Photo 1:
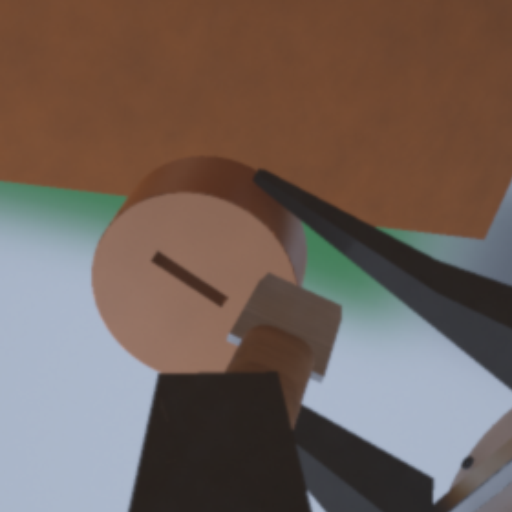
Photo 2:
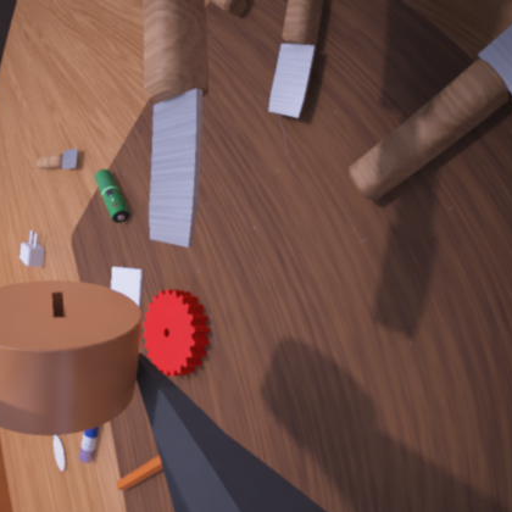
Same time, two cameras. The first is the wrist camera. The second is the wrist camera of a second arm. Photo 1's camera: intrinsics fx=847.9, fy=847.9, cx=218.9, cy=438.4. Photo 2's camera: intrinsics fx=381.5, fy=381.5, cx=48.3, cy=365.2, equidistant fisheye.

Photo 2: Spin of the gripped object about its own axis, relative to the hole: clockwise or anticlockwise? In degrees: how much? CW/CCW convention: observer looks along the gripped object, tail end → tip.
anticlockwise, 13.1°

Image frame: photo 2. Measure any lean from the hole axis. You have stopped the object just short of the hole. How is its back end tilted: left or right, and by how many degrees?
Right, 2.2°

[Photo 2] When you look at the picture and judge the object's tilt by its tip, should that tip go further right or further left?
The tip should go further right.

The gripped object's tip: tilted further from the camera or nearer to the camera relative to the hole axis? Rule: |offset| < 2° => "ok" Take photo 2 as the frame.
nearer

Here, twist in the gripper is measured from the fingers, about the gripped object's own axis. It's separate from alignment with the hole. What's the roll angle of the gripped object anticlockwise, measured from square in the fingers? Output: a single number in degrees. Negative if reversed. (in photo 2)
-18.5

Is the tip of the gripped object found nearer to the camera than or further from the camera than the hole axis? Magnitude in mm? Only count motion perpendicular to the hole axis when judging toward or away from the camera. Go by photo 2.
nearer, 15.4 mm
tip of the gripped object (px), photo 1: (304, 290)
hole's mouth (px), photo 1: (189, 279)
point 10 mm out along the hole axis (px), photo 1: (181, 297)
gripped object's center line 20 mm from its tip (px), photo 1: (289, 324)
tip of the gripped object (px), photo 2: (168, 242)
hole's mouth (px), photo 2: (58, 303)
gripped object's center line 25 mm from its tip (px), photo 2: (174, 141)
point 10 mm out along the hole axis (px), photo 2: (57, 271)
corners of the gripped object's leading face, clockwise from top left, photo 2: (149, 239), (152, 239), (190, 247), (188, 247)
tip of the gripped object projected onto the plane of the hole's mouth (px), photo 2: (161, 329)
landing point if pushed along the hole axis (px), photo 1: (313, 246)

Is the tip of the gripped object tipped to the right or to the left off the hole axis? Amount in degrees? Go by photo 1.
right, 5.4°
